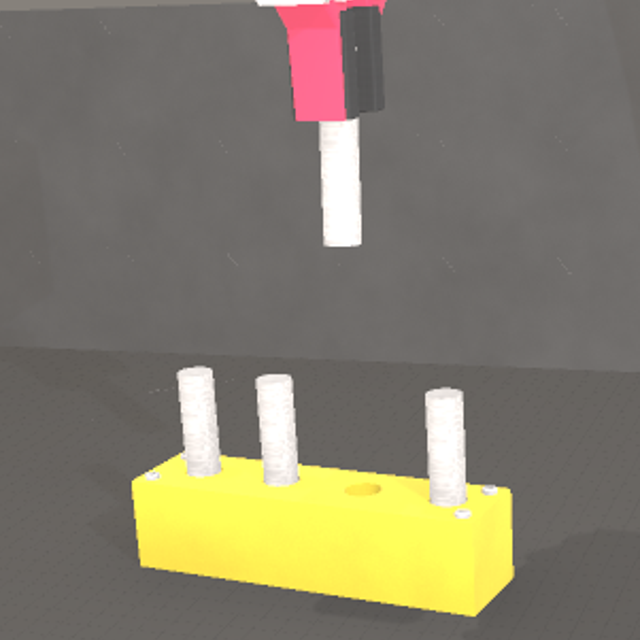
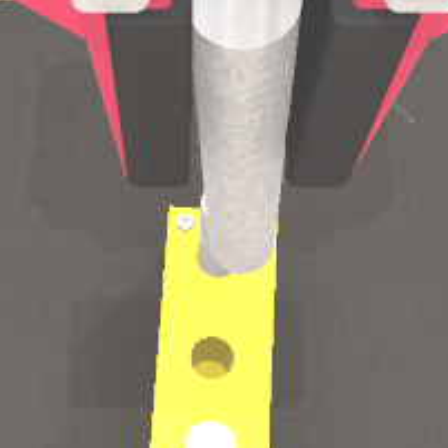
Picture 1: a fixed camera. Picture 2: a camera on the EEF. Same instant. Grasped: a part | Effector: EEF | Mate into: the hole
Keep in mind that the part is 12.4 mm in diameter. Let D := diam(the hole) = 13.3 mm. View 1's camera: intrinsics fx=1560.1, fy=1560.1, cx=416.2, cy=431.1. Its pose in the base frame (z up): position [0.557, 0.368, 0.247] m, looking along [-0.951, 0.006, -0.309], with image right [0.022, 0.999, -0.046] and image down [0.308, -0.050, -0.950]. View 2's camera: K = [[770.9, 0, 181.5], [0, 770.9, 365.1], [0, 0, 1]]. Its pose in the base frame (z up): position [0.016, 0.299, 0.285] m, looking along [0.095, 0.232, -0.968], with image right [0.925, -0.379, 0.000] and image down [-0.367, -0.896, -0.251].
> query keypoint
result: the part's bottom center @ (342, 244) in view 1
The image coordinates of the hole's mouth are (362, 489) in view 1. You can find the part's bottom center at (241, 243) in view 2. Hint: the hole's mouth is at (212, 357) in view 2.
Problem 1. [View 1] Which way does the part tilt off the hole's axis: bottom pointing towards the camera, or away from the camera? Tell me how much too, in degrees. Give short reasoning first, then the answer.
If it were straight, the part would be seen about 79° from end-on
It's seen about 83° from end-on
Its back end leans 83 - 79 = 4° away from the camera, so its bottom points towards the camera
Final answer: Towards, 4 degrees

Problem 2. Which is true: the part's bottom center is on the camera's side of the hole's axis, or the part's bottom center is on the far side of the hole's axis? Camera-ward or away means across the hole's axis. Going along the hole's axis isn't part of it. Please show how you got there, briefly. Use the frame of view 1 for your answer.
View 1: bottom at (342, 244), hole at (362, 489)
View 2: bottom at (241, 243), hole at (212, 357)
Let g be the gap along the axis, d the offset away from view 1's camera, and s the offset to the right in view 1
s ≈ -1.7 mm
In view 1 it looks 81.0 mm out along the axis: 0.94 g + 0.34 d = 81.0
In view 2 it looks 2.4 mm across the axis (right is positive): -0.84 d - 0.54 s = 2.4
Solving: g = 86.8 mm, d = -1.8 mm
Final answer: Camera's side
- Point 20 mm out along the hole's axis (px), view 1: (359, 434)
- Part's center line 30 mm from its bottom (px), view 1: (339, 151)
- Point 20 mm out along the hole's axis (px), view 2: (214, 338)
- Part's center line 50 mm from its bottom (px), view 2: (243, 87)
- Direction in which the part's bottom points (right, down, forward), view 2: [0.07, 0.25, 0.97]
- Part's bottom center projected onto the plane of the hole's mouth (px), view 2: (219, 360)
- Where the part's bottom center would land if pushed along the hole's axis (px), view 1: (358, 491)
